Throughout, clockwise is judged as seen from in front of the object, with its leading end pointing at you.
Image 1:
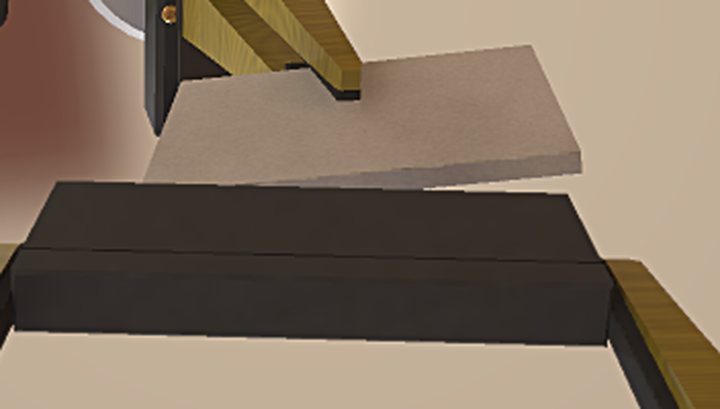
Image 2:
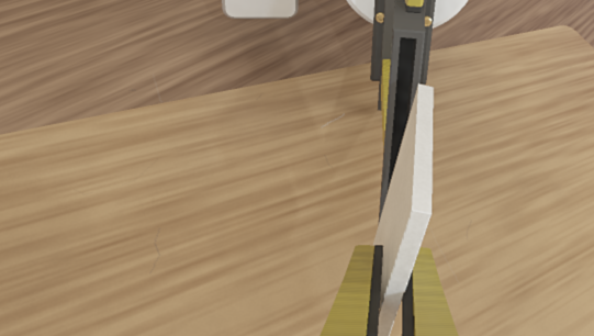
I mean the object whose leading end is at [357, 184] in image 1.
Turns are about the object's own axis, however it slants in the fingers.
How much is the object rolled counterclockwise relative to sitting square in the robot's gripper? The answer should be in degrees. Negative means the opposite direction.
+9.9
